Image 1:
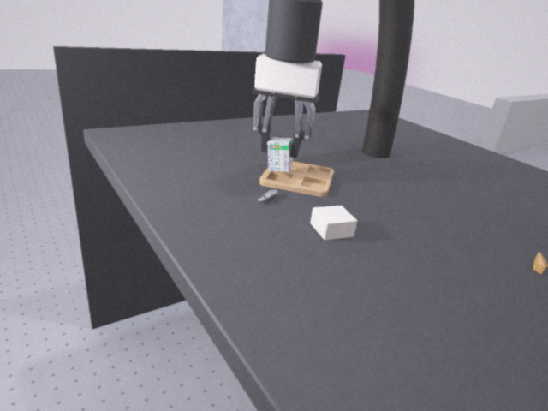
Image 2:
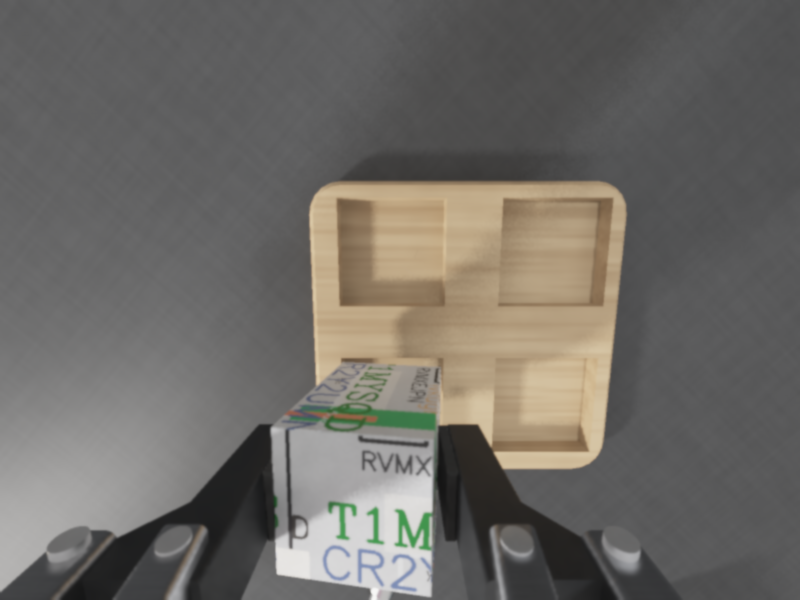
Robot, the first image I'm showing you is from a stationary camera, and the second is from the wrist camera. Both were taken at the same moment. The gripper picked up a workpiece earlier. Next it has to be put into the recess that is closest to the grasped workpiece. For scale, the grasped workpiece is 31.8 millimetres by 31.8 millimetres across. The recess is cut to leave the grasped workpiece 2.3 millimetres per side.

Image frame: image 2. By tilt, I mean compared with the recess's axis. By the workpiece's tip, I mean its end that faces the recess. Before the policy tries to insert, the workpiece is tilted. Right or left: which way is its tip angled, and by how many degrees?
Right, 9 degrees
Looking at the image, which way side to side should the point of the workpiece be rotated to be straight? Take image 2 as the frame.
Left
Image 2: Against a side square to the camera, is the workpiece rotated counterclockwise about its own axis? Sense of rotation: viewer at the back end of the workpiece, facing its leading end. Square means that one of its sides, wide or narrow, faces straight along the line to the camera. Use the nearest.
Yes
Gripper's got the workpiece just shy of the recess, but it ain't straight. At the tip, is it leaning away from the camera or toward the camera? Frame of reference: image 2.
Away
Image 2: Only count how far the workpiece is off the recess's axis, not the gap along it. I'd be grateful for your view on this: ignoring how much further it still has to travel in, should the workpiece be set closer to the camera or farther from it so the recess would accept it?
farther
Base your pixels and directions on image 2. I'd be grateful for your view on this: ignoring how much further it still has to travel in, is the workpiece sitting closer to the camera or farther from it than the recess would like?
closer
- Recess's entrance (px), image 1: (279, 176)
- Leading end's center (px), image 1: (281, 168)
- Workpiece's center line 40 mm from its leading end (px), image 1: (280, 143)
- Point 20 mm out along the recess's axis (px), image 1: (281, 164)
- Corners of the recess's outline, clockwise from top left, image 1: (271, 170), (293, 174), (288, 183), (265, 178)
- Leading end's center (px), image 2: (390, 412)
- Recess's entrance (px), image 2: (392, 406)
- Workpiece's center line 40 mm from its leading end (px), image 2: (357, 494)
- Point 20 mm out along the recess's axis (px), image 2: (390, 436)
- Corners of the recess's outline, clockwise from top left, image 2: (340, 357), (443, 357), (441, 452), (343, 452)
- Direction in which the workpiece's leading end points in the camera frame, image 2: [0.15, -0.10, 0.98]
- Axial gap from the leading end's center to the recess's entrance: 13 mm
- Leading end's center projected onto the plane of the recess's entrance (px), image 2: (391, 395)
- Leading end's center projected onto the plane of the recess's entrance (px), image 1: (280, 175)
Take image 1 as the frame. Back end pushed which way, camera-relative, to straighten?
Toward the camera.
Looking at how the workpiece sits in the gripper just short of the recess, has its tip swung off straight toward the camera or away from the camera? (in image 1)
Its tip has swung 4° toward the camera.
